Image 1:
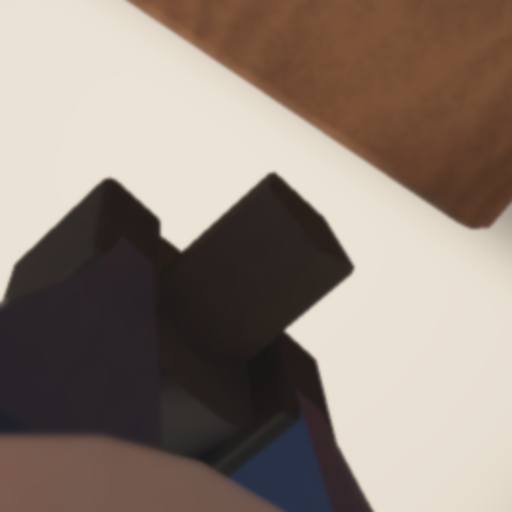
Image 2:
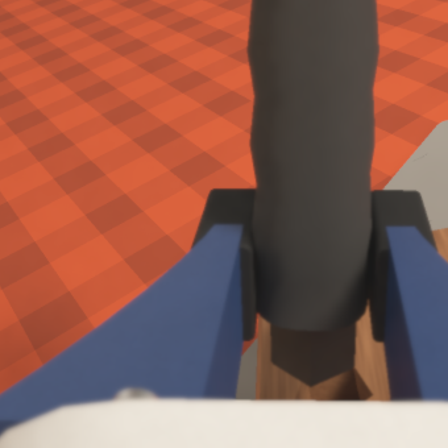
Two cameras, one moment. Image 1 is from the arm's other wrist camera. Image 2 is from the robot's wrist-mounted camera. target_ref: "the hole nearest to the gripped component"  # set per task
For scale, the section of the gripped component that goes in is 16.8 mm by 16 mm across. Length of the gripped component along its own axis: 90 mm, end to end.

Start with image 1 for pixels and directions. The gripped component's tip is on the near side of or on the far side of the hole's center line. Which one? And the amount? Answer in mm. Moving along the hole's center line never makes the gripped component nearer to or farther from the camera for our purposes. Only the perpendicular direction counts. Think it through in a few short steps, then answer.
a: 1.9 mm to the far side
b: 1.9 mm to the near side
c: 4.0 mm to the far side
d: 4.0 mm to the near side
Image 1: leading end at (309,218), hole at (355,129)
Image 2: leading end at (313,357), hole at (331,392)
Let g be the gap along the axis, d the offset away from image 1's camera, and s the offset to the right in image 1
s ≈ 2.3 mm
In image 1 it looks 12.2 mm out along the axis: 0.99 g - 0.16 d = 12.2
In image 2 it looks 7.2 mm out along the axis: 0.73 g + 0.67 d - 0.14 s = 7.2
Solving: g = 12.0 mm, d = -1.9 mm
Answer: b

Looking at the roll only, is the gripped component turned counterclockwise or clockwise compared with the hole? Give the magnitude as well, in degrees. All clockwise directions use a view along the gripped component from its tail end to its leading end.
Clockwise, 7°
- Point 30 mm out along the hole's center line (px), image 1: (216,308)
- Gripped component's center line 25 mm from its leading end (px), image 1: (168,341)
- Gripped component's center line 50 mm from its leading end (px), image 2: (316,129)
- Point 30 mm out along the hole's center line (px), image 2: (304,276)
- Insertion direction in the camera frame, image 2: [0.18, 0.91, 0.38]
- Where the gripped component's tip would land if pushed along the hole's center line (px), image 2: (324,402)
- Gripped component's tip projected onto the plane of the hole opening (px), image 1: (368,142)

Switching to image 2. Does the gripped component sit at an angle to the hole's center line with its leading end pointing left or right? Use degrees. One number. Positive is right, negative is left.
-11

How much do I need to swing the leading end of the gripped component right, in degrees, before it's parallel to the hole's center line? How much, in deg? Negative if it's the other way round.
11
